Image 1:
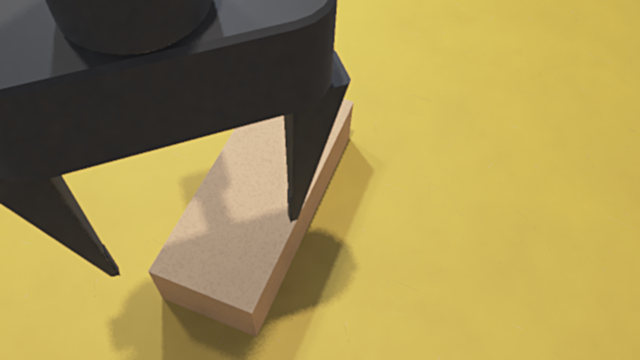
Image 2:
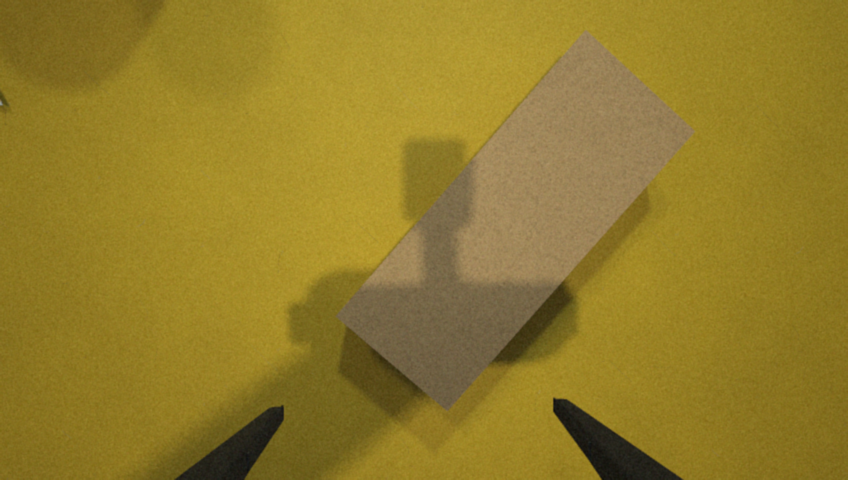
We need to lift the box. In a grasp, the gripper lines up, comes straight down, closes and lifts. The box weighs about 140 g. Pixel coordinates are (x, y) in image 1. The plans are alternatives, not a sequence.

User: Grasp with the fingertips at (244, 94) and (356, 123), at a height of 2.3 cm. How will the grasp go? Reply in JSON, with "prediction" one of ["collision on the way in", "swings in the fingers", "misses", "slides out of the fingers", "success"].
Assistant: {"prediction": "success"}

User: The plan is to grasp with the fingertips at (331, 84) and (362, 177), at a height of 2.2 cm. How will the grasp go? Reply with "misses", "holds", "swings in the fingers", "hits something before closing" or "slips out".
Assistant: slips out

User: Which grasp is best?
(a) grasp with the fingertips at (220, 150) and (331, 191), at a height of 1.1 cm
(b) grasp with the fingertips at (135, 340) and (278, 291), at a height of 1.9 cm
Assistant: (a)

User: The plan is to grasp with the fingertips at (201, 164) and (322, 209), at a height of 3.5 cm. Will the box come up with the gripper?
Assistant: Yes.

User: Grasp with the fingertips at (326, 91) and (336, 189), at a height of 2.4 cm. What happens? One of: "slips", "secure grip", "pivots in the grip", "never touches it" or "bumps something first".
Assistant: slips

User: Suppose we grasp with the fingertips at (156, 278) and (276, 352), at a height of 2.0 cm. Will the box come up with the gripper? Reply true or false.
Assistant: false

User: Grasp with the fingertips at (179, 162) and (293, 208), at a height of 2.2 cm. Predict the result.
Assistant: A finger hits the box on the way in.

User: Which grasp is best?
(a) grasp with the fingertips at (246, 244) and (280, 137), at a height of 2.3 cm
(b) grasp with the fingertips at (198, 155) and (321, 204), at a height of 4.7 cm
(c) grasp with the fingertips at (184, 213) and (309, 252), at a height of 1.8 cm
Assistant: (c)

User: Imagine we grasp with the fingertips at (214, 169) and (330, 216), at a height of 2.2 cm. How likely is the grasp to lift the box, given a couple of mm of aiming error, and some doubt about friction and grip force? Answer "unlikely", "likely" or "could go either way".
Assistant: likely

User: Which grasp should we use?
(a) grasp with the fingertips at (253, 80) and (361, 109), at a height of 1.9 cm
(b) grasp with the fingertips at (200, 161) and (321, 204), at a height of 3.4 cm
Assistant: (b)
